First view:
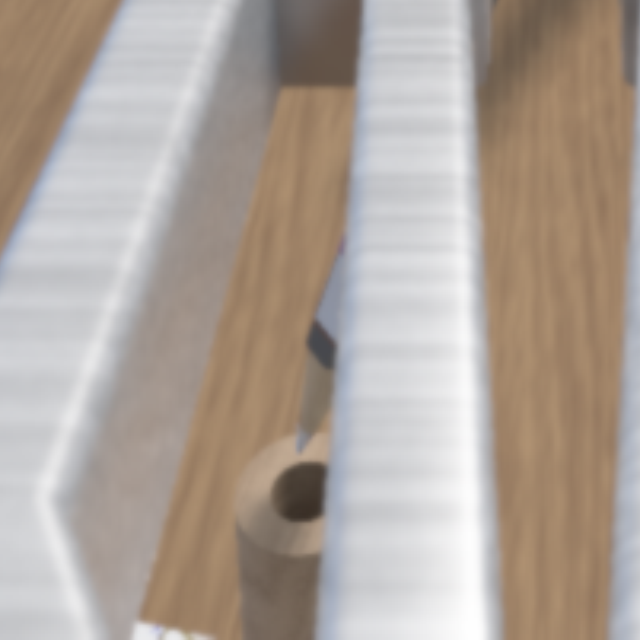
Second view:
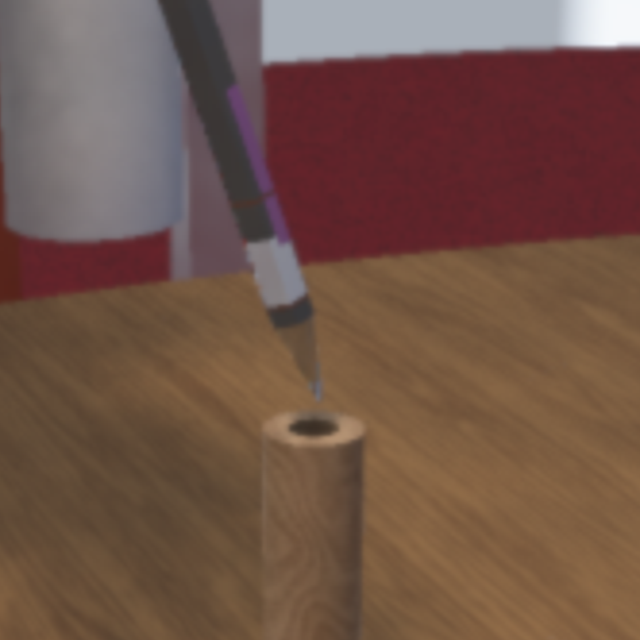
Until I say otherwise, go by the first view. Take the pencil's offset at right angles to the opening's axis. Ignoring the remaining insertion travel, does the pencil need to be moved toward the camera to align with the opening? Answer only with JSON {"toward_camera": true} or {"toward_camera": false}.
{"toward_camera": true}

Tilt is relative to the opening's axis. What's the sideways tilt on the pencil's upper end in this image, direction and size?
Right, 18°

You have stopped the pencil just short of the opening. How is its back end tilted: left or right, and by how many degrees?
Right, 18°

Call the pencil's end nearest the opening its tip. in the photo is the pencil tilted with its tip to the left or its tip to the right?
left
